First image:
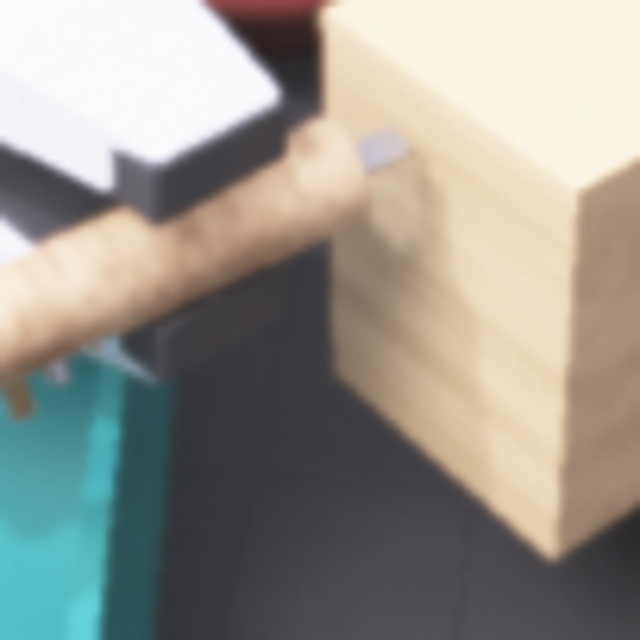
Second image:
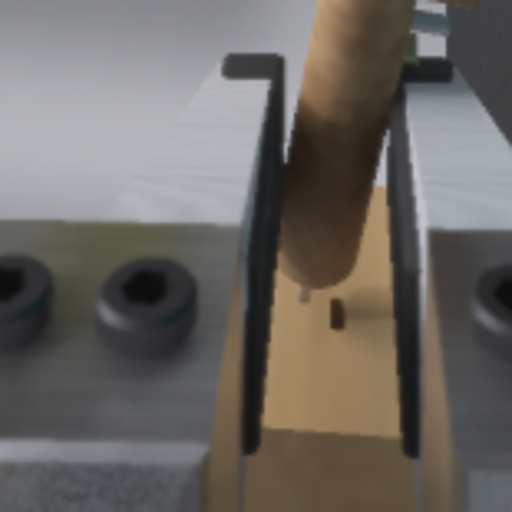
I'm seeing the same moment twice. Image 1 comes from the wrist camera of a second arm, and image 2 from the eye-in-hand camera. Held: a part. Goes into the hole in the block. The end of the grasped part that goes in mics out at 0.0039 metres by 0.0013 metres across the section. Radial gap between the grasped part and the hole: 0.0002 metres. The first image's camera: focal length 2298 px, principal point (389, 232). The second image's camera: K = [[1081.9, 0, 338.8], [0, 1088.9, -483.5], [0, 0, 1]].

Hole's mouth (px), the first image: (420, 161)
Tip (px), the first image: (401, 141)
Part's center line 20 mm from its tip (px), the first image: (196, 236)
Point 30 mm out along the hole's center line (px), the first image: (142, 310)
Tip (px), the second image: (304, 287)
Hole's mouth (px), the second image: (337, 314)
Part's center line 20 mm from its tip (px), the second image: (338, 133)
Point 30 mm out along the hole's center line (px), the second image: (358, 40)
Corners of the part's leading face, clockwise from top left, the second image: (299, 268), (311, 270), (309, 305), (297, 303)
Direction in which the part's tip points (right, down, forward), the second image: [-0.18, 0.95, 0.26]
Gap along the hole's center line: 2.5 mm
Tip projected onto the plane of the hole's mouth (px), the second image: (303, 309)
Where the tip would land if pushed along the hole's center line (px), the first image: (423, 130)
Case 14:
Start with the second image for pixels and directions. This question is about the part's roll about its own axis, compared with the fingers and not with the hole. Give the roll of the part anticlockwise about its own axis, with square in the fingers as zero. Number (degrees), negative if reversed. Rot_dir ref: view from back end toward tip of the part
-1.2
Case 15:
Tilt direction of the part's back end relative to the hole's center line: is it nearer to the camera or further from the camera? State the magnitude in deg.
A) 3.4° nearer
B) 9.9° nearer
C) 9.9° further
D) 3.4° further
B
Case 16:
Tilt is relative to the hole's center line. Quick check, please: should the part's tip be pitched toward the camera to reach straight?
Yes
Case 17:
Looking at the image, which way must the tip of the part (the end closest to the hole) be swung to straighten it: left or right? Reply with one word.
right
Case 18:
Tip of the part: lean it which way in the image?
Right
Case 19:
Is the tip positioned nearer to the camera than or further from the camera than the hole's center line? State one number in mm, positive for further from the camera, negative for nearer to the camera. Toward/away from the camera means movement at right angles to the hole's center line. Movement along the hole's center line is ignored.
0.2
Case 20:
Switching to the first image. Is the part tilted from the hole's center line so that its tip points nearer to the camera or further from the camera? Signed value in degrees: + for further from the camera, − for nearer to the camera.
-11.5
